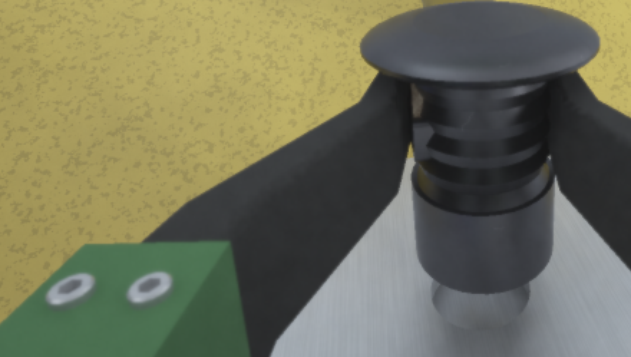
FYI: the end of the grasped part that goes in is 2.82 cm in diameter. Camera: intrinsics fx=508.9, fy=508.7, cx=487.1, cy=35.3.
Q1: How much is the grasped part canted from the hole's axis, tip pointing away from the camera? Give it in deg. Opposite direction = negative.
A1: -1
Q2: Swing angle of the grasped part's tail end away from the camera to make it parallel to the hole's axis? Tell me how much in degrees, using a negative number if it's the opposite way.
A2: -1
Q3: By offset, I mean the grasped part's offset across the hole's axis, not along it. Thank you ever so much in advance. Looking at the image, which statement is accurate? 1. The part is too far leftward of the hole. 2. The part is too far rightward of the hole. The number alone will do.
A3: 2
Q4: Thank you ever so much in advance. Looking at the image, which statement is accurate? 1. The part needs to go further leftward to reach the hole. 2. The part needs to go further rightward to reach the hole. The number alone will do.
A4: 1
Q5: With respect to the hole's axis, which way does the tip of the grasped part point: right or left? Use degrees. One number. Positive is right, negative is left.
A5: 1
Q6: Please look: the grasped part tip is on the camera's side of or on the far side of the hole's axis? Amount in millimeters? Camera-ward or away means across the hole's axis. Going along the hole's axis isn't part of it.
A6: Far side, 2.5 mm
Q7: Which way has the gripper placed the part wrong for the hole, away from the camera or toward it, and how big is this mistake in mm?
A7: Away from the camera, 2.5 mm.
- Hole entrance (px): (480, 287)
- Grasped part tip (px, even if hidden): (485, 260)
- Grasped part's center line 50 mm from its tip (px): (481, 101)
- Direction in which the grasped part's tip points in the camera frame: [0.02, 0.95, 0.31]
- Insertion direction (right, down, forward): [0.00, 0.95, 0.32]
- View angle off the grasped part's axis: 48°
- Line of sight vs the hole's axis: 45°
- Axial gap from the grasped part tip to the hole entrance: 7.3 mm
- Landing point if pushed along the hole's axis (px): (485, 280)
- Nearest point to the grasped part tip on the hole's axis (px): (480, 266)
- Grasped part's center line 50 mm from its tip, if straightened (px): (483, 102)
